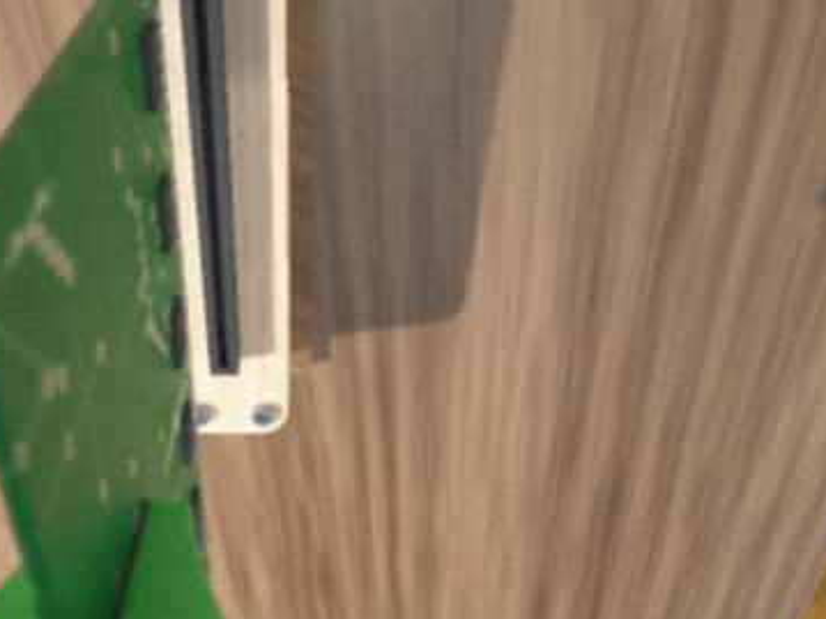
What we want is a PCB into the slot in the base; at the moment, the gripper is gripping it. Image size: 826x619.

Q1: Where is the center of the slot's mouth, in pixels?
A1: [207, 127]
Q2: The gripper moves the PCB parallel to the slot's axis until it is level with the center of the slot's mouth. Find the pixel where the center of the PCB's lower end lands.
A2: [212, 181]
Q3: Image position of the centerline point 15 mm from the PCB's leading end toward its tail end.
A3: [172, 425]
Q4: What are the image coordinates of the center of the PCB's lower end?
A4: [186, 358]
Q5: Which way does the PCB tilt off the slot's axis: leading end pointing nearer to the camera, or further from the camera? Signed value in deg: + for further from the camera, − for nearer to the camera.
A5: 2
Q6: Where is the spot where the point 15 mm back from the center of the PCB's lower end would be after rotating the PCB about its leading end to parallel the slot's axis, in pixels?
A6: [176, 430]
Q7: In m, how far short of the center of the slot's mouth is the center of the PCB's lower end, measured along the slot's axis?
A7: 0.052 m
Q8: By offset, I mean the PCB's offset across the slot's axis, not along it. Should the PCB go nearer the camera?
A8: Yes
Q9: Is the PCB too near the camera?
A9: No
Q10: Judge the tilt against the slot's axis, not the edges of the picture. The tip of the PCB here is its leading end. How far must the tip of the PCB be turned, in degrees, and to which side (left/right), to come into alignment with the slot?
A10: 2 degrees, left
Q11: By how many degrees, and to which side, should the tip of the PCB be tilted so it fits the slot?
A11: 2° to the left
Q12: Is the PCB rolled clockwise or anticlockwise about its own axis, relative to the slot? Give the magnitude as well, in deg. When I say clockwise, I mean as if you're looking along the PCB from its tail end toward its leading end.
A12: 0 degrees
